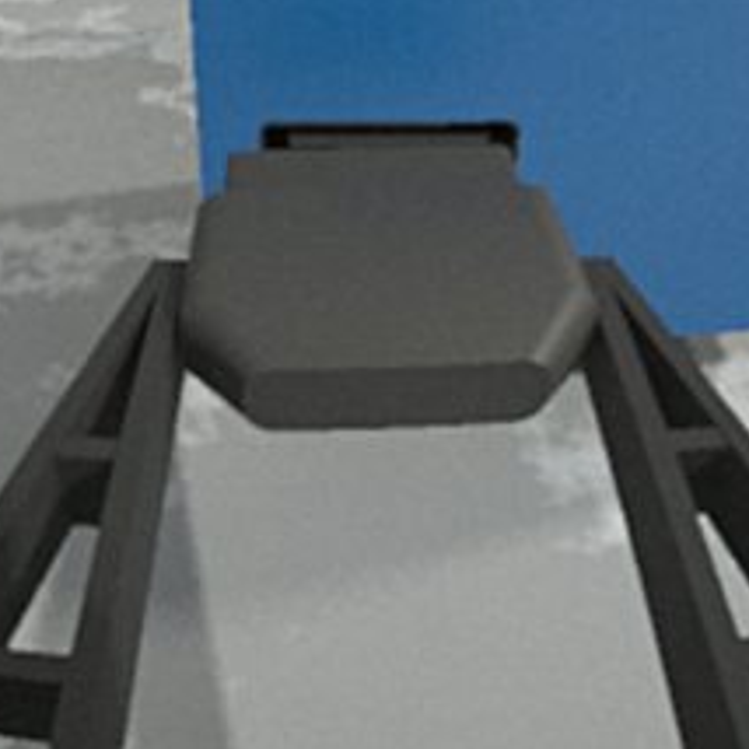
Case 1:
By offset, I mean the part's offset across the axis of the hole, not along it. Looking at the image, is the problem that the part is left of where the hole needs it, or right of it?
It's left of it.
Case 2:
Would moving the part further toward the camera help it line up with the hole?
No
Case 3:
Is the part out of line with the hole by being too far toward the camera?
Yes
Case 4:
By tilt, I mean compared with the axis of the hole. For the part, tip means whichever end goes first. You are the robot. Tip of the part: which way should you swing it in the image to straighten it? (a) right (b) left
a
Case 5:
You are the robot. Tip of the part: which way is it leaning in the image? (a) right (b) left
b
